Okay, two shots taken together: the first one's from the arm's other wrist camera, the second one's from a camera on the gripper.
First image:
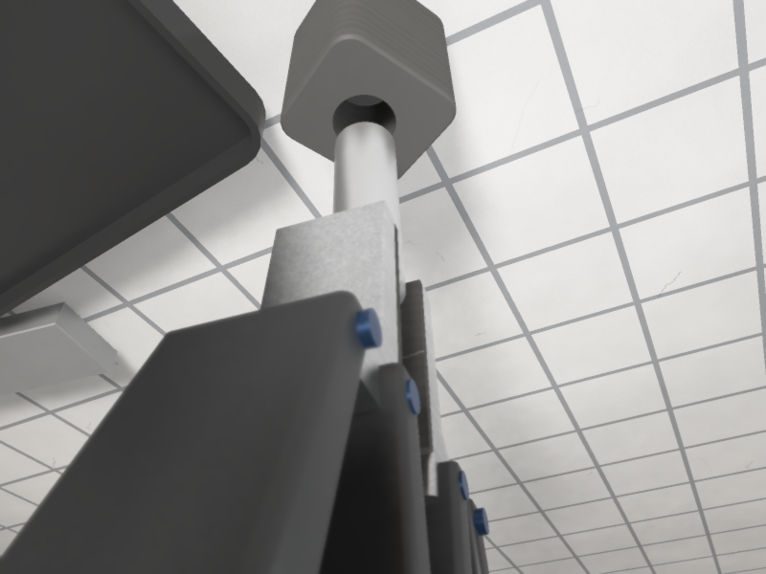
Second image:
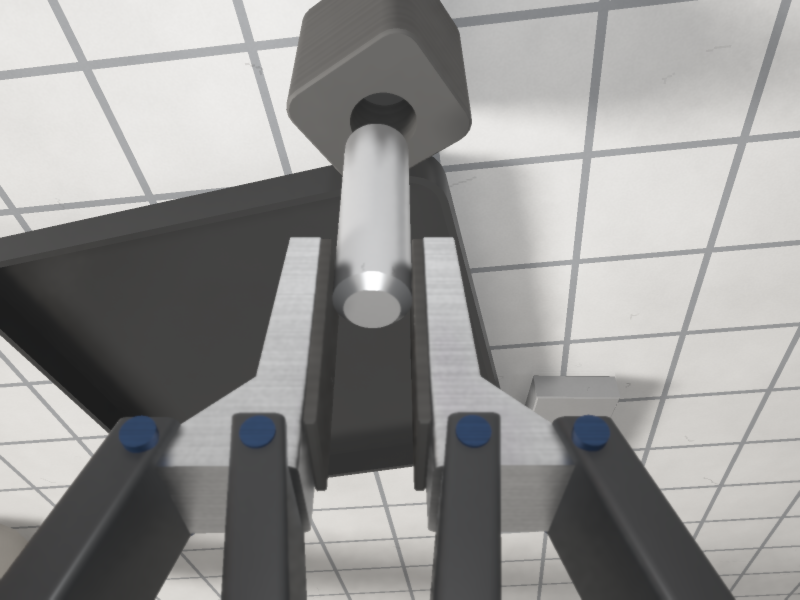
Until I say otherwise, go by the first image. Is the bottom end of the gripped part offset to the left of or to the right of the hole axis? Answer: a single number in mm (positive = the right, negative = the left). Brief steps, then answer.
Tip at [365, 142], hole at [364, 123]
Gap along the axis ≈ 10.2 mm
Pushed straight in, it lands at [365, 117]
Its miss has a component of 0.9 px to the right
Scale that way ≈ 4.17 px/mm
Offset = 0.9 / 4.17 = 0.2 mm
=> 0.2
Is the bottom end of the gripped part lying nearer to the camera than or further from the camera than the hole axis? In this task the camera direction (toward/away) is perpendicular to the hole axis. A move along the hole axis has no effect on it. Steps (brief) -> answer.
The first image: tip at [365, 142], hole at [364, 123]
The second image: tip at [376, 146], hole at [383, 122]
Let g be the gap along the axis, d the offset away from the first image's camera, and s the offset to the right in the first image
s ≈ 0.2 mm
In the first image it looks 4.4 mm out along the axis: 0.55 g + 0.83 d = 4.4
In the second image it looks -1.4 mm across the axis (right is positive): 0.94 d + 0.34 s = -1.4
Solving: g = 10.4 mm, d = -1.6 mm
=> Nearer
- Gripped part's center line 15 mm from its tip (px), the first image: [365, 183]
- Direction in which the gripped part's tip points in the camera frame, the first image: [-0.03, -0.74, 0.68]
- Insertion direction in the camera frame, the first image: [-0.01, -0.74, 0.67]
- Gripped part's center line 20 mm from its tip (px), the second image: [375, 203]
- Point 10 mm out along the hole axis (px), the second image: [383, 148]
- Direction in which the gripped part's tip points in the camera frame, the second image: [-0.01, -0.73, 0.69]
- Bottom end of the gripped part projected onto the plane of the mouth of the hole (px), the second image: [377, 119]
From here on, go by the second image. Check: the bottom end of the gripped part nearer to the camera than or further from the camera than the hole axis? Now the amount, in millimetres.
Nearer, 0.7 mm
